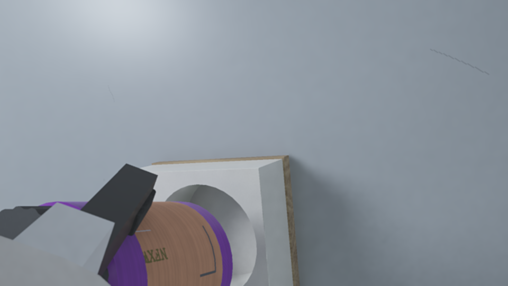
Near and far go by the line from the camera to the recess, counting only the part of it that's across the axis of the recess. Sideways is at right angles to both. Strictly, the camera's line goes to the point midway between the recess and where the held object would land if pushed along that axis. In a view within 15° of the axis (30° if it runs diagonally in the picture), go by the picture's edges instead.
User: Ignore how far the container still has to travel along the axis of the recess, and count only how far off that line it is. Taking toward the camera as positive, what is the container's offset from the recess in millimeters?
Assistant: 4.3 mm
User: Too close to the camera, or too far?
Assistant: Too close.
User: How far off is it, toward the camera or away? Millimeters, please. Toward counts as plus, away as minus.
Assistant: +4.3 mm
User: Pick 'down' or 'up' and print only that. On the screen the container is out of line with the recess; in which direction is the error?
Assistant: down
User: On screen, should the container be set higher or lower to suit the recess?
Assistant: higher
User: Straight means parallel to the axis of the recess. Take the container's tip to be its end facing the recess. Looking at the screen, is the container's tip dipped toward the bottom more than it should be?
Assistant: Yes
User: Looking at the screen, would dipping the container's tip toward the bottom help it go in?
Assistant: No
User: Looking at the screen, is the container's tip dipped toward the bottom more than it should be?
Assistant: Yes
